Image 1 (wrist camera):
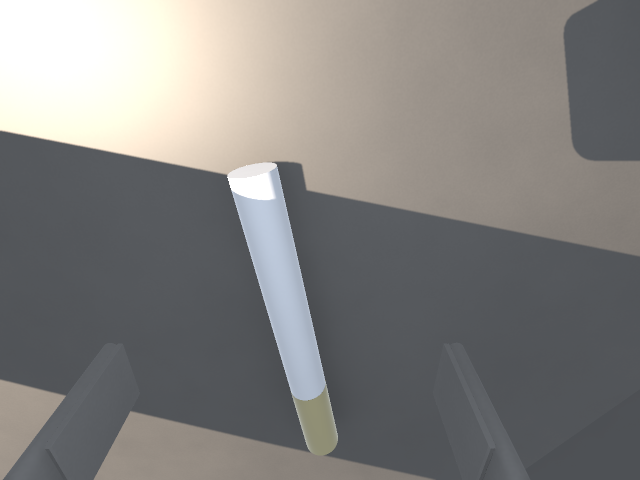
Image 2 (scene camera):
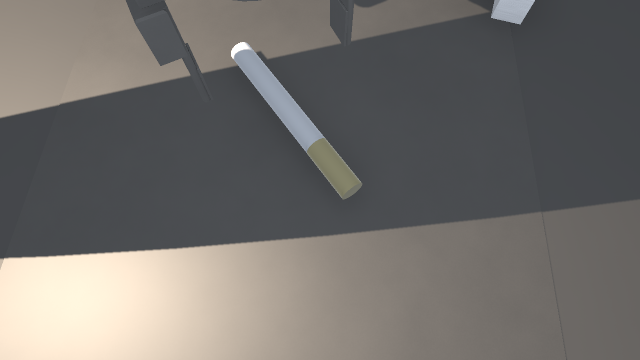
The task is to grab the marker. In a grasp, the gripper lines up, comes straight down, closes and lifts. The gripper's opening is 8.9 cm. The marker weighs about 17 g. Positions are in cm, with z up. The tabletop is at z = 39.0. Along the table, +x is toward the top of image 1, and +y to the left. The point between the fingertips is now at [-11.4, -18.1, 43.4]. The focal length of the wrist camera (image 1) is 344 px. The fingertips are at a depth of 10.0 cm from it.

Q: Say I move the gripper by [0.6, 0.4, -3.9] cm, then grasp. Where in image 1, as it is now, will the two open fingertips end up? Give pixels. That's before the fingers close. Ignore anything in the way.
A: [166, 278] and [398, 278]

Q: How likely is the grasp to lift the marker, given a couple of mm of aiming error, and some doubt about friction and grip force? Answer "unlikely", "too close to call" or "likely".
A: likely
